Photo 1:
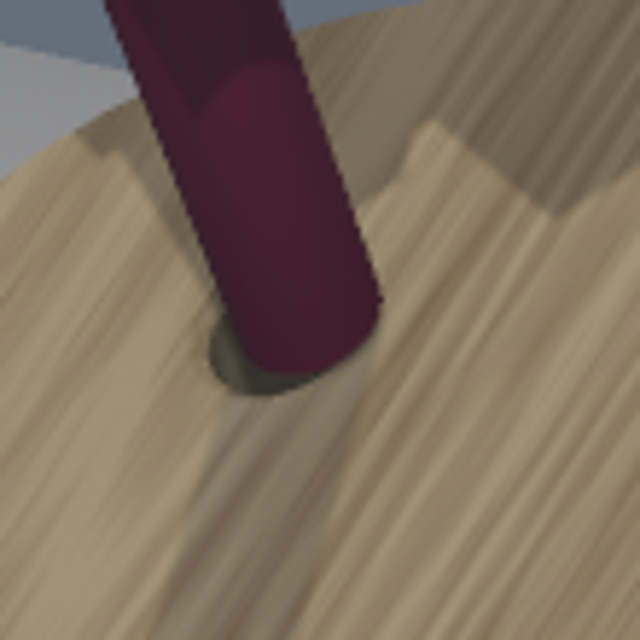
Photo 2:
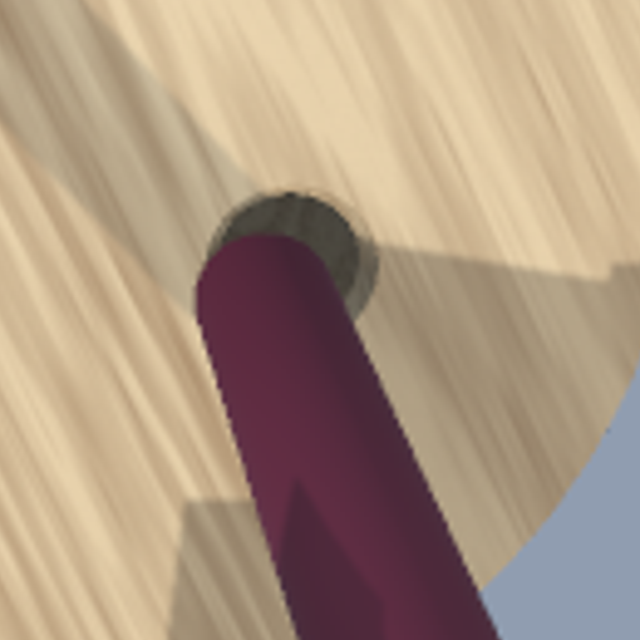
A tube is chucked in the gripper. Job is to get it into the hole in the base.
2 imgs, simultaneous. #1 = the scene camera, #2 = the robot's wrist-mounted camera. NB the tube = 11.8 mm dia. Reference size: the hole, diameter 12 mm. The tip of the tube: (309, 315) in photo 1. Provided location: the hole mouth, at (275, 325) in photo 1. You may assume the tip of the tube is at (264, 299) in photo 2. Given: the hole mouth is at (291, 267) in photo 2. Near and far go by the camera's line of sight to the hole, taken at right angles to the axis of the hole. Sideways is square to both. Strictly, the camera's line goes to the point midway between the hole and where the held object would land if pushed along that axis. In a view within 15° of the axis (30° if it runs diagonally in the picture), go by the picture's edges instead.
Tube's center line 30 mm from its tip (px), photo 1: (213, 58)
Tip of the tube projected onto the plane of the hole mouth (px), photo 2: (260, 290)

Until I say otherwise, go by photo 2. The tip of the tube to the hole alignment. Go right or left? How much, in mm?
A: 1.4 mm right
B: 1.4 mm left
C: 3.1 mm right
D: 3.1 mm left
C
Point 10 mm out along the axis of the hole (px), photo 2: (319, 332)
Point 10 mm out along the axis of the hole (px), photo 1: (244, 245)
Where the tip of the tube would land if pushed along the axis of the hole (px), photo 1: (313, 326)

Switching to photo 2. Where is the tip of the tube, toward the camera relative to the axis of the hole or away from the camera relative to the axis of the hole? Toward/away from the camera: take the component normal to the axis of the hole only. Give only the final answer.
Away
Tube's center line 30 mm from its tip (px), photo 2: (355, 533)

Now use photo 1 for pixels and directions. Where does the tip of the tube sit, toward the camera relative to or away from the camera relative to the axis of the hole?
Toward

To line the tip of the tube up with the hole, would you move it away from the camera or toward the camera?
Away
